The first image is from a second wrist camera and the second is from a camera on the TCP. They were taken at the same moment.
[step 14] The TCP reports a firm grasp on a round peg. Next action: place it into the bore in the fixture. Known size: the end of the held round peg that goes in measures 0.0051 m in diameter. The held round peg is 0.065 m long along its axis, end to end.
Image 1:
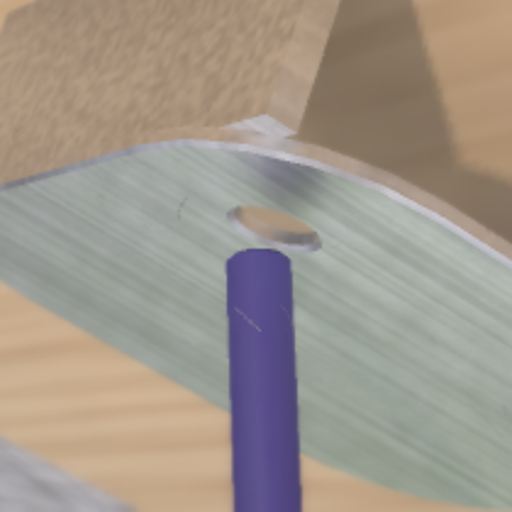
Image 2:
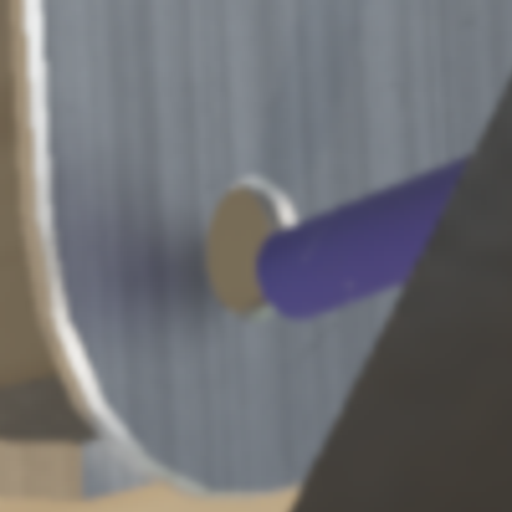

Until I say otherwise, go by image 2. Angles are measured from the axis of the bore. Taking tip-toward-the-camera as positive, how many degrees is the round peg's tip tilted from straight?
-13 degrees

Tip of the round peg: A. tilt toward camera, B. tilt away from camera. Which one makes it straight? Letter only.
A

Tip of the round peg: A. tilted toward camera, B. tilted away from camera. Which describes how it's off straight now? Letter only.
B

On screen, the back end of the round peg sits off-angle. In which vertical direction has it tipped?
Up

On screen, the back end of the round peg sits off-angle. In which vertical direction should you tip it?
Down

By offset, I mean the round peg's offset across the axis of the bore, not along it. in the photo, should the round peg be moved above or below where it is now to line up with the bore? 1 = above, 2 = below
1

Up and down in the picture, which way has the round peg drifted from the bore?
Down

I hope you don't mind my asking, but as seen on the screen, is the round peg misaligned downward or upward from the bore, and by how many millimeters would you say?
Downward, 1.5 mm

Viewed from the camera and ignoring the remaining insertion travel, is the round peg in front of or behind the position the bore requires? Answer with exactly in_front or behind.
in_front
